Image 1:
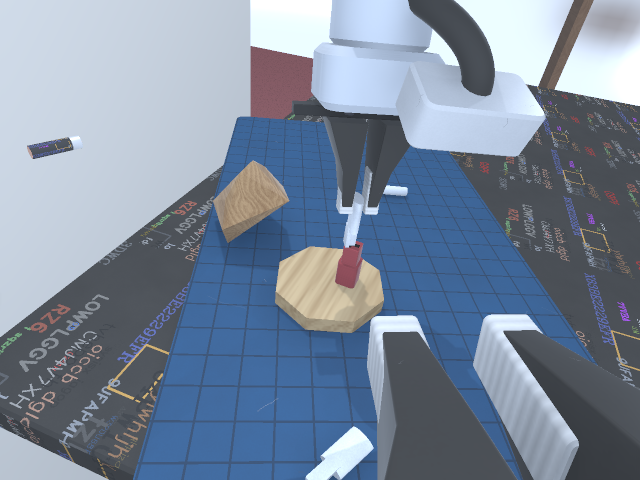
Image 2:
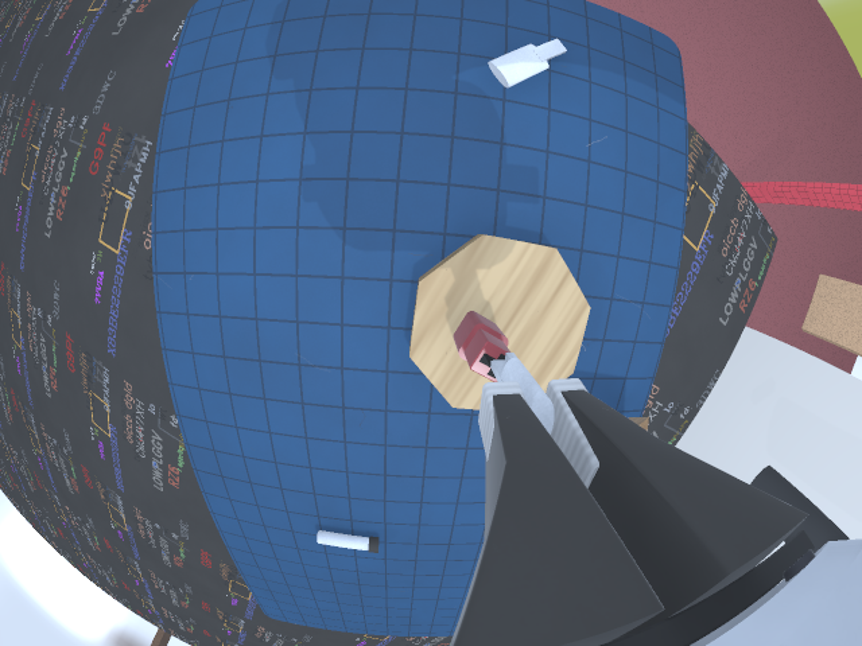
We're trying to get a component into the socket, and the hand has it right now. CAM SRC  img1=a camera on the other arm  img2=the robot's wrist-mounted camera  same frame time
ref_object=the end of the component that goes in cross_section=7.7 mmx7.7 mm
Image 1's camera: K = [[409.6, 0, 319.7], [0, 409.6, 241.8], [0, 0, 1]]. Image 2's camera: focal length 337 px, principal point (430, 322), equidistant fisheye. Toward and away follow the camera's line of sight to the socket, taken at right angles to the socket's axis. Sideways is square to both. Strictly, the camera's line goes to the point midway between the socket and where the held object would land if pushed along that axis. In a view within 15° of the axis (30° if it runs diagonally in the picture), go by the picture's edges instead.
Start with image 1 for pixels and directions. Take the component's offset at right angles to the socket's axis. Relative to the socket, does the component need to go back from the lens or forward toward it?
Back from the lens, 0.8 mm.
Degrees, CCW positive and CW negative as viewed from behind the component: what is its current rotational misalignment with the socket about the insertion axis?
31°
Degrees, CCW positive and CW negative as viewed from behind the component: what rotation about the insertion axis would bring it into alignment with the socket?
-31°
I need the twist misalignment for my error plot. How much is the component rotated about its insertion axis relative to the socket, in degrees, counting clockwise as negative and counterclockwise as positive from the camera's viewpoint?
31°
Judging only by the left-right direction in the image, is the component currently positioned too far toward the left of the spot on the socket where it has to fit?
Yes
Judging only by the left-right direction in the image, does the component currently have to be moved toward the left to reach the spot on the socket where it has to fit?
No
